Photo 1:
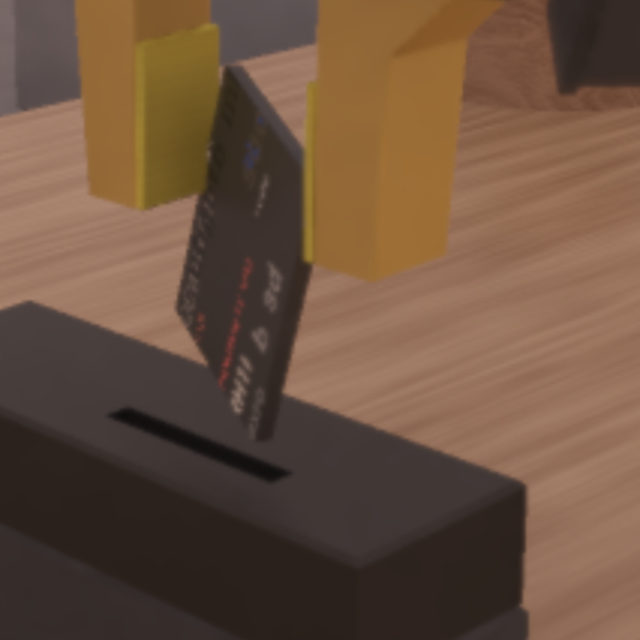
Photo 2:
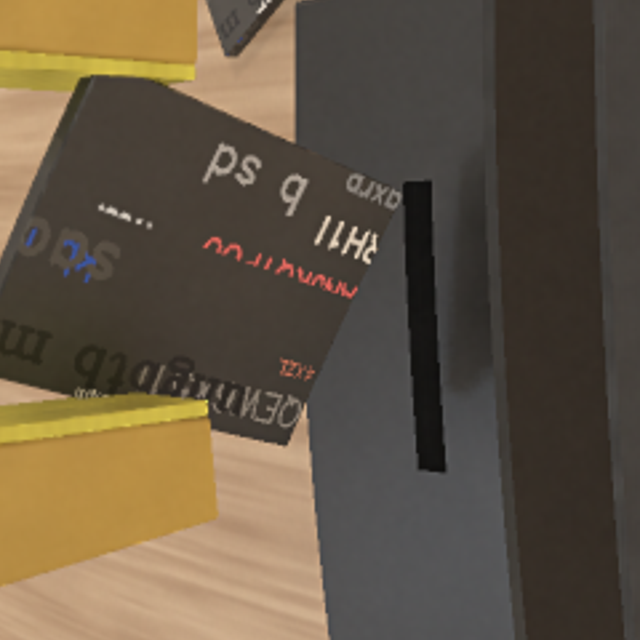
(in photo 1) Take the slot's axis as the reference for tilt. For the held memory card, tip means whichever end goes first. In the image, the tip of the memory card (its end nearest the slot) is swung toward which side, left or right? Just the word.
left

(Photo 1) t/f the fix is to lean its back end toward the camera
false

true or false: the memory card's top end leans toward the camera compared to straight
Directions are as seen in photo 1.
true

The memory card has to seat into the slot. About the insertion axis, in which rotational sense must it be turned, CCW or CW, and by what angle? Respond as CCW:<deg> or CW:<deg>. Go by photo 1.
CCW:23

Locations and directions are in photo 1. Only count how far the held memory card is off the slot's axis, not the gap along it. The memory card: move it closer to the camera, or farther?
Closer

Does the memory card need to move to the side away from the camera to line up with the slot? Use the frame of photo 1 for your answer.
No

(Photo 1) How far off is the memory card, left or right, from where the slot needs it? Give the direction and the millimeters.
2.7 mm right

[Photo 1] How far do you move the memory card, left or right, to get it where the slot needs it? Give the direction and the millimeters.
2.7 mm left

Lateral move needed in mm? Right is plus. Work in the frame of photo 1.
-2.7 mm

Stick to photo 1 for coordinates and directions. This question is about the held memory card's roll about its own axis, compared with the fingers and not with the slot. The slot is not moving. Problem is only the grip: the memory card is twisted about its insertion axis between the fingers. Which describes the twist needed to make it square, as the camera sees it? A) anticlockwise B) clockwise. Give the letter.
A
